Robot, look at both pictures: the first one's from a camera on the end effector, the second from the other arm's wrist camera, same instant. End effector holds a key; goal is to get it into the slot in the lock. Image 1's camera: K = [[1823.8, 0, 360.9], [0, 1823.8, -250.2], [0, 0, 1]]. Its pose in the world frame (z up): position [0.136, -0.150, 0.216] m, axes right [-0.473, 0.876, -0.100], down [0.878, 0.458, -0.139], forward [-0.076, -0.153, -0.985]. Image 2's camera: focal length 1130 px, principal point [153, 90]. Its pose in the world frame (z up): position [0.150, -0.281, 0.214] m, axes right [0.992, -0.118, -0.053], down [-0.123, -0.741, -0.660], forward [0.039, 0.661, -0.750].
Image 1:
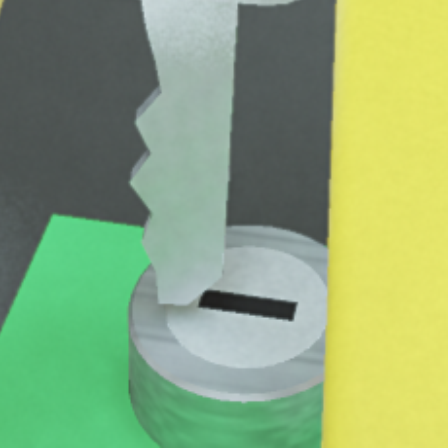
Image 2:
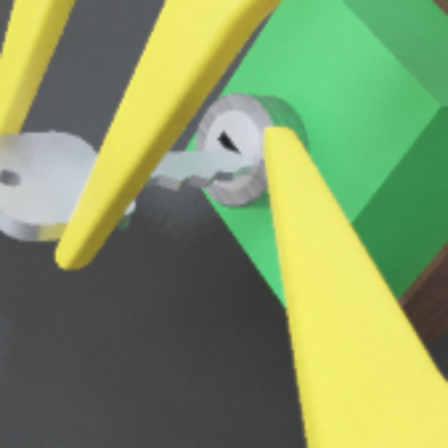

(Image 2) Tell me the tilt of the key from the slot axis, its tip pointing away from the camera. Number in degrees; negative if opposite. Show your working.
If it were straight, the key would be seen about 44° from end-on
It's seen about 50° from end-on
Its back end leans 50 - 44 = 6° farther from the camera, so its tip points closer to the camera
=> -6
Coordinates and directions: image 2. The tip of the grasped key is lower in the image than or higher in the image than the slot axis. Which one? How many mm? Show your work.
Tip at [249, 165], slot at [232, 150]
Gap along the axis ≈ 1.6 mm
Pushed straight in, it lands at [255, 165]
Its miss has a component of 14.5 px down in the image
Scale that way ≈ 5.84 px/mm
Offset = 14.5 / 5.84 = 2.5 mm
=> Lower, 2.5 mm
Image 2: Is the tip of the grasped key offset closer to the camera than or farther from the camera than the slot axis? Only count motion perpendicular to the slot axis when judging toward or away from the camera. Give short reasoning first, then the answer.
Image 2: tip at [249, 165], slot at [232, 150]
Image 1: tip at [174, 296], slot at [247, 305]
Let g be the gap along the axis, d the offset away from image 2's camera, and s the offset downward in image 2
s ≈ 2.5 mm
In image 2 it looks -2.9 mm out along the axis: 0.71 g + 0.71 d - 0.01 s = -2.9
In image 1 it looks -6.1 mm across the axis (right is positive): 0.86 d - 0.51 s = -6.1
Solving: g = 1.6 mm, d = -5.6 mm
=> Closer
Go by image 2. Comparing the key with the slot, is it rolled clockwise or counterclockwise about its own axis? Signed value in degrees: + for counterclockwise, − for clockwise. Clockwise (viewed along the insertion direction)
8
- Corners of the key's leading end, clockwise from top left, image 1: [161, 288], [189, 290], [187, 305], [158, 303]
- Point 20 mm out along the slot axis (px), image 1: [251, 115]
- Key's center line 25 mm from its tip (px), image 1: [186, 30]
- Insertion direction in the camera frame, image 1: [-0.04, 0.89, 0.46]
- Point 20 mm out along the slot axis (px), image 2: [145, 146]
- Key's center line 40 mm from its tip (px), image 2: [43, 183]
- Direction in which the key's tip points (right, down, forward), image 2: [0.81, -0.03, 0.59]
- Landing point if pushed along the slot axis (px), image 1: [174, 311]
